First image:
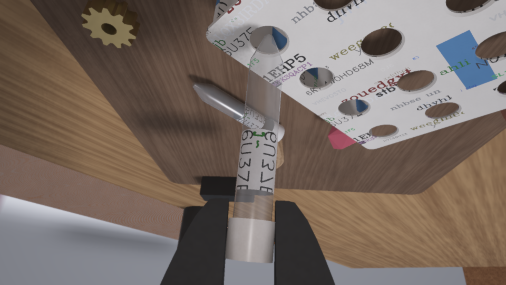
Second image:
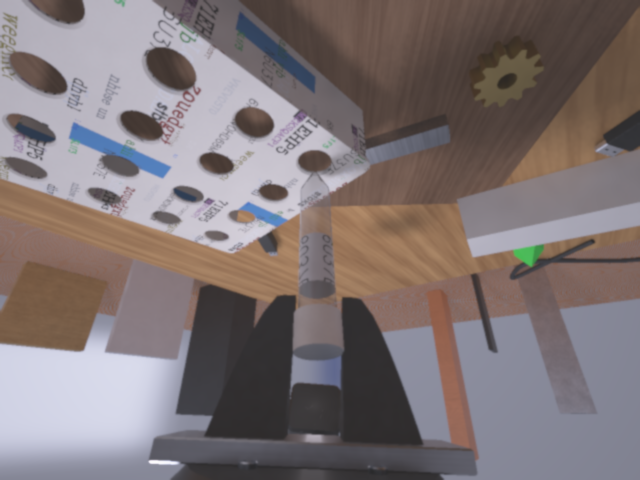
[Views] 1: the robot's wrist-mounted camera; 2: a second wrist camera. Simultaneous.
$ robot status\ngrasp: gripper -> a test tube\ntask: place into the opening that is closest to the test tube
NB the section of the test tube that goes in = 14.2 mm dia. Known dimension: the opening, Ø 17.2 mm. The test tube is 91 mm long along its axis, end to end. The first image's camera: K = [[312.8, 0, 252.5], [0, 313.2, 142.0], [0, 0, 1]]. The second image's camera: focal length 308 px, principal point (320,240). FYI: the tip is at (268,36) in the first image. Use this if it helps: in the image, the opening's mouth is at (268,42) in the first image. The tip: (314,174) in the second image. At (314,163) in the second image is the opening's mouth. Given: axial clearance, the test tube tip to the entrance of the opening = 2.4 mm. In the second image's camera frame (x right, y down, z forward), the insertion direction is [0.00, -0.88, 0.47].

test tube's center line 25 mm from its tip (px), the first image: (264,88)
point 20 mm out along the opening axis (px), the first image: (266,77)
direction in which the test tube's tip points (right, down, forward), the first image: [0.09, -0.95, 0.29]
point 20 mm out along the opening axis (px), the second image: (314,196)
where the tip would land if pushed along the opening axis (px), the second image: (314,170)
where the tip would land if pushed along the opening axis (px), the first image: (269,32)
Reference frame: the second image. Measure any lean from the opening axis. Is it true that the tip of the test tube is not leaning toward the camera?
Yes
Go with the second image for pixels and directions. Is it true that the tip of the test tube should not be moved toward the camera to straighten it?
No
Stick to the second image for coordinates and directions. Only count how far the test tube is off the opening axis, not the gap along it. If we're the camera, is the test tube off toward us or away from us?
away from us
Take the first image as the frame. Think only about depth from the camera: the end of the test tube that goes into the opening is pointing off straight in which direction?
Toward the camera
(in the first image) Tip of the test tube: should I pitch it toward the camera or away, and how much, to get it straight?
Away, 10.8°
